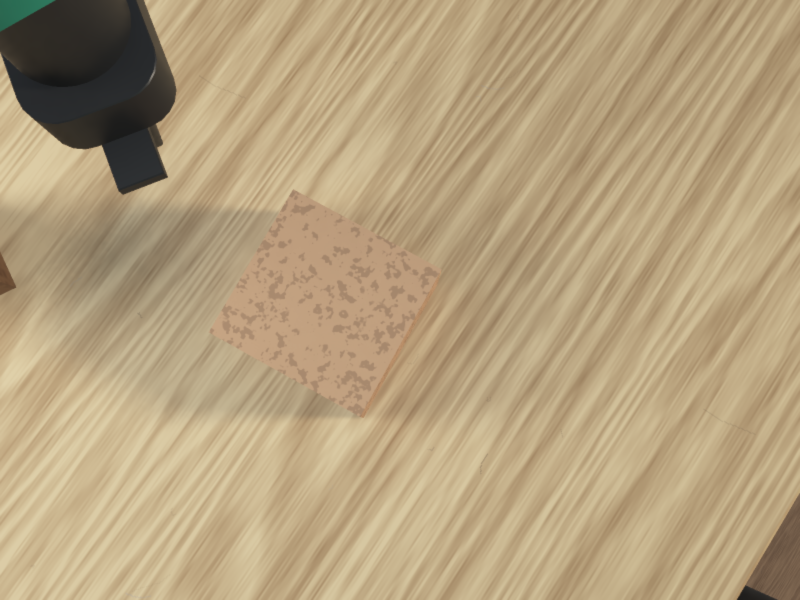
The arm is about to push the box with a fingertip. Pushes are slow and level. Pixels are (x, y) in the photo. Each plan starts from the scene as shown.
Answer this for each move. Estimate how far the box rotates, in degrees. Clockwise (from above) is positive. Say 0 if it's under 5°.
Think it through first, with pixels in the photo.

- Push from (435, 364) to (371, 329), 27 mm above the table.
Center of mass: (329, 307)
The line of the push goes through the center of mass.
That leaves almost no lever to turn it.
Answer: 0

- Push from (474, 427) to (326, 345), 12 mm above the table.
Center of mass: (329, 307)
Looking along the push, its line passes 16 mm left of the center of mass.
Pushing on the left turns it clockwise.
Answer: 20

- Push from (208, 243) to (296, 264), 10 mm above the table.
Center of mass: (329, 307)
Looking along the push, its line passes 19 mm left of the center of mass.
Pushing on the left turns it clockwise.
Answer: 10

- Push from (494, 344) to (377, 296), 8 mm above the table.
Center of mass: (329, 307)
Looking along the push, its line passes 15 mm right of the center of mass.
Pushing on the right turns it counterclockwise.
Answer: -23

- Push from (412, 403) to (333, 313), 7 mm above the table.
Center of mass: (329, 307)
The line of the push goes through the center of mass.
That leaves almost no lever to turn it.
Answer: 0

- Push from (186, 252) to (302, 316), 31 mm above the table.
Center of mass: (329, 307)
Looking along the push, its line passes 11 mm right of the center of mass.
Pushing on the right turns it counterclockwise.
Answer: -21

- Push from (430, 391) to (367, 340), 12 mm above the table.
Center of mass: (329, 307)
Looking along the push, its line passes 1 mm left of the center of mass.
That leaves almost no lever to turn it.
Answer: 0

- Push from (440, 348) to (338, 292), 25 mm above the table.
Center of mass: (329, 307)
Looking along the push, its line passes 8 mm right of the center of mass.
Pushing on the right turns it counterclockwise.
Answer: -23
